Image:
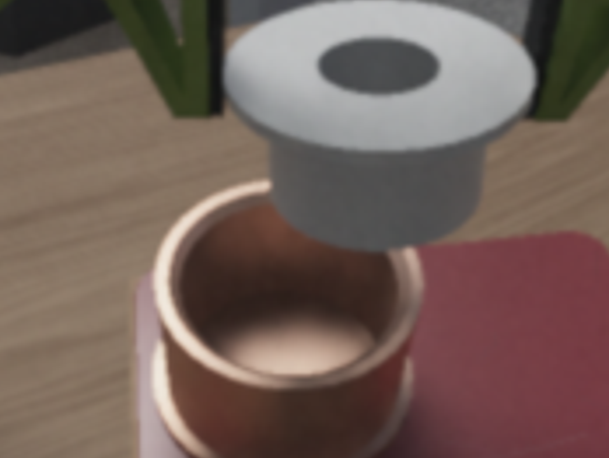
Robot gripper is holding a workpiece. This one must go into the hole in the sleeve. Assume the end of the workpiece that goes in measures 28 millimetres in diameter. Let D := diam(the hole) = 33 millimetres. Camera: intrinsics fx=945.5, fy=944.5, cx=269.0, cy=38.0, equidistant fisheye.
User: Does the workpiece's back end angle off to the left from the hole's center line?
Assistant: Yes
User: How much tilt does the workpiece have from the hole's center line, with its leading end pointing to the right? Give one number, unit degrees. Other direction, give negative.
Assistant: +5
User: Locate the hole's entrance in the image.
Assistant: [289, 275]
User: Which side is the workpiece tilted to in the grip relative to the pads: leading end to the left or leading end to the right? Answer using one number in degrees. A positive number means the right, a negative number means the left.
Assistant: +3
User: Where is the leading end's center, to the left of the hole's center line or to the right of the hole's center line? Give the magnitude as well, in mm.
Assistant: Right, 11 mm
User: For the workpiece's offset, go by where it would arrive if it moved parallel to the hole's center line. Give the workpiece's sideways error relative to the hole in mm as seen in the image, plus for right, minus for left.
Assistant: +11 mm
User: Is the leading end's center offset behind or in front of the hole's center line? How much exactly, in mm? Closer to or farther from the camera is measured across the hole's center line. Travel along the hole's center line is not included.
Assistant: In front, 1 mm
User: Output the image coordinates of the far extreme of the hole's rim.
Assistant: [301, 196]
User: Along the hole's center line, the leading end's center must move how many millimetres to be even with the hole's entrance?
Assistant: 22 mm
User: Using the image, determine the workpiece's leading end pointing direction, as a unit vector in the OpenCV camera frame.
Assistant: [0.04, 0.89, 0.45]
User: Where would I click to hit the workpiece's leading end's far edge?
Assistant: [379, 126]
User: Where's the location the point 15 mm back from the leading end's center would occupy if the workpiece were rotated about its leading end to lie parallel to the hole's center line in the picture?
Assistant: [388, 96]
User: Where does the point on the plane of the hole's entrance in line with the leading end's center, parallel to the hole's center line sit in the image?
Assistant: [360, 286]
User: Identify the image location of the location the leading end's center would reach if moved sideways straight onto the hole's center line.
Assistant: [296, 172]
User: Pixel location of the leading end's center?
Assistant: [376, 183]
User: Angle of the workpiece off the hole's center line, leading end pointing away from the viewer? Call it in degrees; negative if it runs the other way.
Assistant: -10
